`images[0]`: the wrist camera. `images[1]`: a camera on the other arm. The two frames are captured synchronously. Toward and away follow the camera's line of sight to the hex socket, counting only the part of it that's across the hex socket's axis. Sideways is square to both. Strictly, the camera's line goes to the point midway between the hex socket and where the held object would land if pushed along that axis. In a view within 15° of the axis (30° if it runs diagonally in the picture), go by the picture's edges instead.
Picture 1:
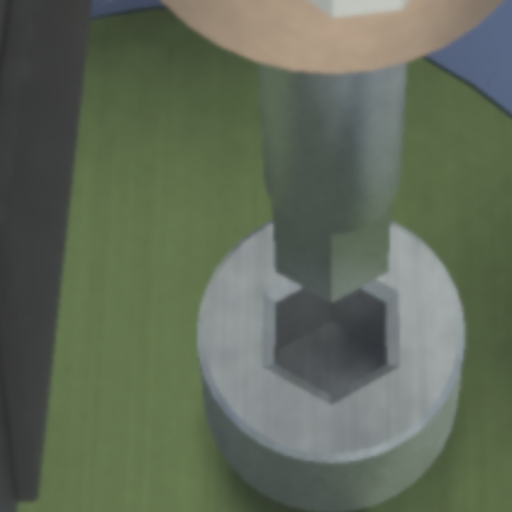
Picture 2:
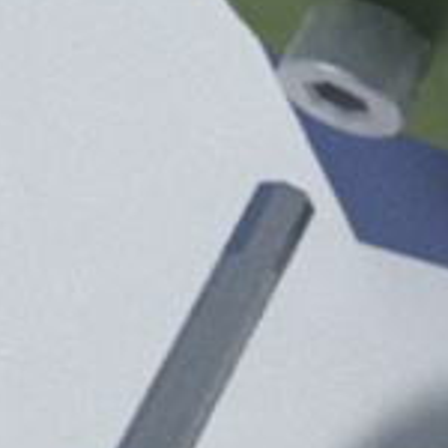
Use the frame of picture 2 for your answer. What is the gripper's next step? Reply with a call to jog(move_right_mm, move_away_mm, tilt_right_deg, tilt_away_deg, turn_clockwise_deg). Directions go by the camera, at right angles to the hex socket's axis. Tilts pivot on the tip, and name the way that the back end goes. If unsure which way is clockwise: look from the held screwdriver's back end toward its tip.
jog(0.0, 0.0, 0, 0, 0)
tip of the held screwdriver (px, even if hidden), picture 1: (331, 244)
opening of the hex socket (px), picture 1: (331, 328)
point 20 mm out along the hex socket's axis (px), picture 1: (332, 193)
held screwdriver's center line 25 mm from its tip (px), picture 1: (332, 41)
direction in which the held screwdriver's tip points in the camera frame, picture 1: [-0.01, 0.56, 0.83]
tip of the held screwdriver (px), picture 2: (289, 193)
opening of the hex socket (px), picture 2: (337, 101)
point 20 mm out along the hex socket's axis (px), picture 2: (261, 246)
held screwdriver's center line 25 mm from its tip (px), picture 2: (185, 390)
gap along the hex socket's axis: 13.0 mm
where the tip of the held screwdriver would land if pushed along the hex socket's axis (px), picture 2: (337, 101)
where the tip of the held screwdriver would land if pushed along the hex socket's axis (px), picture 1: (331, 328)
